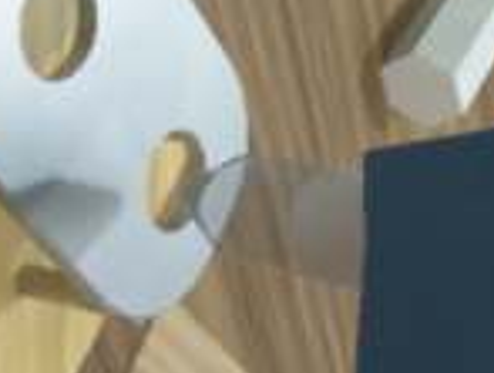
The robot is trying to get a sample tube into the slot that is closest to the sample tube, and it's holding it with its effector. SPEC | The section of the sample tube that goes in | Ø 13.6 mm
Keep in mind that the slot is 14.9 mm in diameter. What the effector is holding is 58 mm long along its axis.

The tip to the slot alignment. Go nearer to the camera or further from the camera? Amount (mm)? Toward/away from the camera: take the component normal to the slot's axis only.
further, 7 mm
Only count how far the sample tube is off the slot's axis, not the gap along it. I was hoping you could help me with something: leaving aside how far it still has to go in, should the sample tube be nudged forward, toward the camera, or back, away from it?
back
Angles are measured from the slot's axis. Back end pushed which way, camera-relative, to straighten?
Away from the camera.
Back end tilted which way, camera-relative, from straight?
Toward the camera.
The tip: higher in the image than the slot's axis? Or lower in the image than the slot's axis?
lower
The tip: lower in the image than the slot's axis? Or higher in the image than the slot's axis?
lower
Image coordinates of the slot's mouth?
[176, 180]
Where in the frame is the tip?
[187, 195]
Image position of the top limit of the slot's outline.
[185, 129]
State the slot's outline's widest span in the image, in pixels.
106 px
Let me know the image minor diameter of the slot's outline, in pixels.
59 px
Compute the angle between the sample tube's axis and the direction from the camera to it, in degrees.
38°
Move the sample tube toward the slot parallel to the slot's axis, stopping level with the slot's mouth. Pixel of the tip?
[145, 188]
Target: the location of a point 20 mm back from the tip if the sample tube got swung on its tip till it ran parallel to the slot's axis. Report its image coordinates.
[314, 216]
